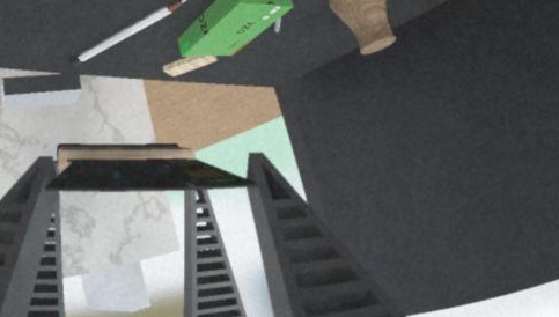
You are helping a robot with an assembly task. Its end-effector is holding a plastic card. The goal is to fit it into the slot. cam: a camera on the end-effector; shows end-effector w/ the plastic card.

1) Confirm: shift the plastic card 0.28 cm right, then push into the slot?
Not yet. That move goes the wrong way. Swing the plastic card's back end 6° right, pivoting on its tip. Shift the plastic card 0.28 cm left. Then guide it straight in.

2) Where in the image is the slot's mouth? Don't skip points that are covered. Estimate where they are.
(128, 160)

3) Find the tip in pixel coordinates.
(136, 161)

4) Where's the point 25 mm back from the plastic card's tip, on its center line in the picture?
(139, 166)

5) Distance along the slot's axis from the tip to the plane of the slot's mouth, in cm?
Hard to tell when looking along the axis: probably 0.00 to 0.90 cm. A look from the side would help.

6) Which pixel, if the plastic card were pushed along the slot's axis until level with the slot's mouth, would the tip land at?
(134, 160)

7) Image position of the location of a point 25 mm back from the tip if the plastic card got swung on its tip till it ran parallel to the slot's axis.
(146, 166)
